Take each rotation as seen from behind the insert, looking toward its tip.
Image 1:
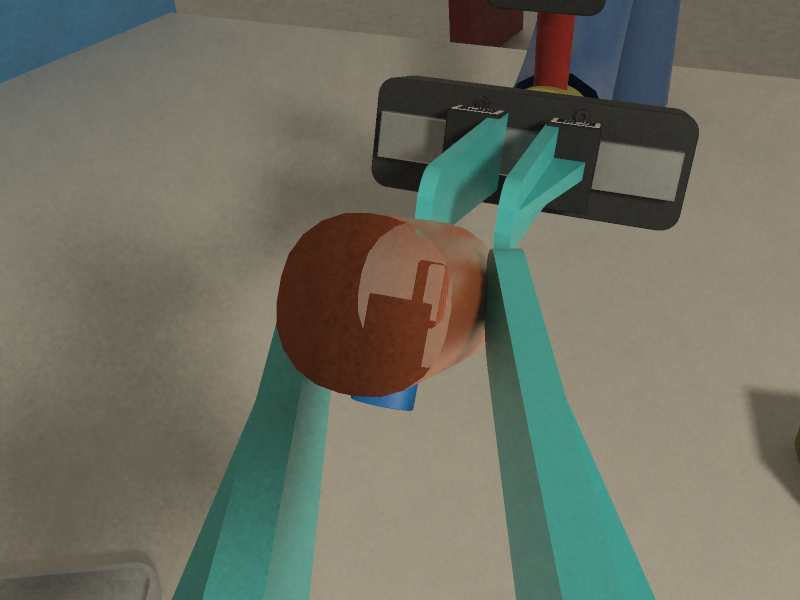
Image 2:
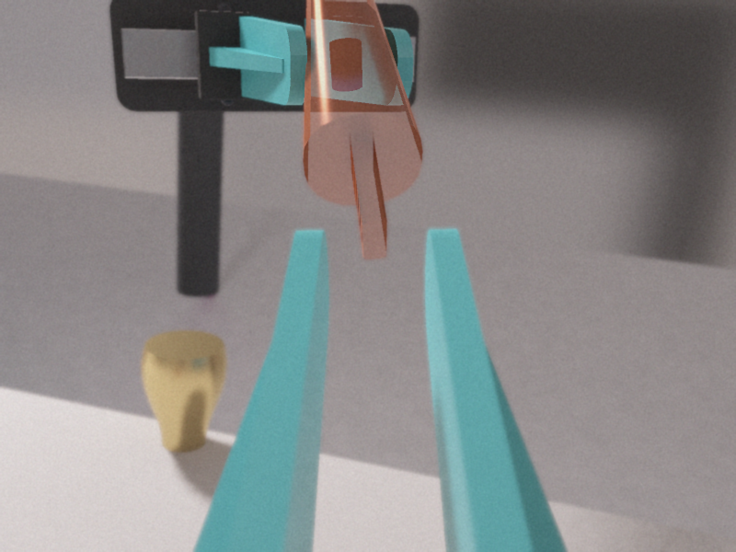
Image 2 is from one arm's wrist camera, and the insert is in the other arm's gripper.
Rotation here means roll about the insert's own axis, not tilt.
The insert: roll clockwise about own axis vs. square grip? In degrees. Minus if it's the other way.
11
